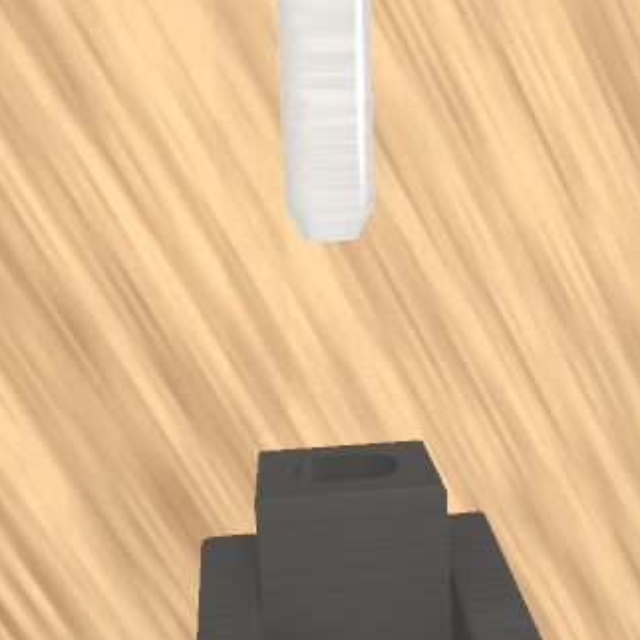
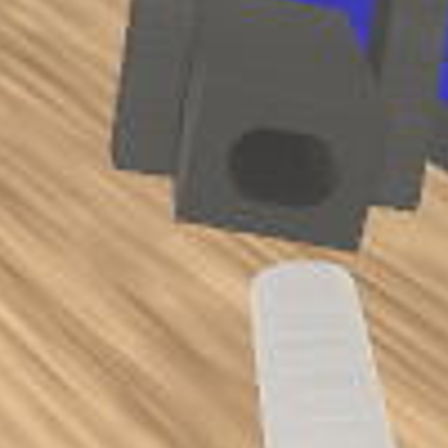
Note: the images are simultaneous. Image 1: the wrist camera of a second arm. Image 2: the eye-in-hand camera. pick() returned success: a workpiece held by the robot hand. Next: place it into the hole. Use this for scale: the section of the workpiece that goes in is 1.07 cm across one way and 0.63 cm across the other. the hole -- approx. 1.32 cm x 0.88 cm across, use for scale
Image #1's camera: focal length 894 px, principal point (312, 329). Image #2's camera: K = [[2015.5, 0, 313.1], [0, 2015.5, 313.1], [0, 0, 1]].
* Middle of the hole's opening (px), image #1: (345, 467)
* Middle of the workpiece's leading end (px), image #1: (330, 239)
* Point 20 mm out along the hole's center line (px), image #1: (335, 304)
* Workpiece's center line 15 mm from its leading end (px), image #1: (326, 109)
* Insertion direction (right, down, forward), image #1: [0.06, 0.98, 0.19]
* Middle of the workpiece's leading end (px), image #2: (300, 279)
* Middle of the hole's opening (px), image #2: (283, 168)
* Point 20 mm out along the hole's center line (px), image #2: (299, 228)
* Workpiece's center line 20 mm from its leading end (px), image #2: (313, 357)
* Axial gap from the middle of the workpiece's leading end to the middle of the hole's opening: 27 mm
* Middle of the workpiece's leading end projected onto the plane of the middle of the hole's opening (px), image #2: (278, 191)
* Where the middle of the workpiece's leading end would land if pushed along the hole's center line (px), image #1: (343, 459)

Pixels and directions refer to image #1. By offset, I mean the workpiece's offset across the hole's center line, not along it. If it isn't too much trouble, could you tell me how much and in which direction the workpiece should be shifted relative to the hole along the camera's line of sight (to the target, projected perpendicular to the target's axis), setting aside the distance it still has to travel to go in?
3 mm toward the camera

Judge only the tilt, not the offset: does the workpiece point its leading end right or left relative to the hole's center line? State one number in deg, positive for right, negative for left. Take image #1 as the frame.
-2

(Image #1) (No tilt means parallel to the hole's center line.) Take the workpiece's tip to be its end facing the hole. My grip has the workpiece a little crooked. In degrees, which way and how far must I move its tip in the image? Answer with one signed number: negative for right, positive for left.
-2°

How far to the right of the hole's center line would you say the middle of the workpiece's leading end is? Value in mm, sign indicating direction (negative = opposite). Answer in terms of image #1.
0

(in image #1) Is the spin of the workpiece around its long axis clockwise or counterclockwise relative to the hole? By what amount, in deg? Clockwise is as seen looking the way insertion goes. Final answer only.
Counterclockwise, 15 degrees

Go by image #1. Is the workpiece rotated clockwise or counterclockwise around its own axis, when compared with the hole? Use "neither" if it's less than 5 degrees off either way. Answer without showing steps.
Counterclockwise

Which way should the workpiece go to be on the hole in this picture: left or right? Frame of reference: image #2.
right

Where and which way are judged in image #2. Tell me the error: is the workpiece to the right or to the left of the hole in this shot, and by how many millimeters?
To the left, 1 millimeter
